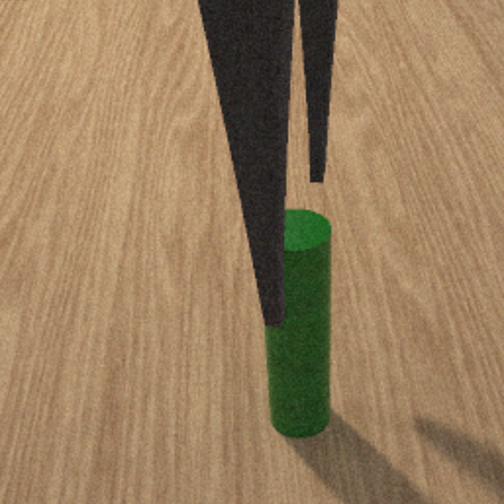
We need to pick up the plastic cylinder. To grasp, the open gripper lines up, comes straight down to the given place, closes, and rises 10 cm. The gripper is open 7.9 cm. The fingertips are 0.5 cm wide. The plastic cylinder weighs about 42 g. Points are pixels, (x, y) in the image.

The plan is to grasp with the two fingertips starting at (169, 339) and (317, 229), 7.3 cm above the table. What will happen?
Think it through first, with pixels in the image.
Way in: clear.
The fingers overlap it by 2.1 cm from their tips.
They only catch its edge, so the first finger pushes it aside.
Answer: A finger catches its edge, and pushes it aside.
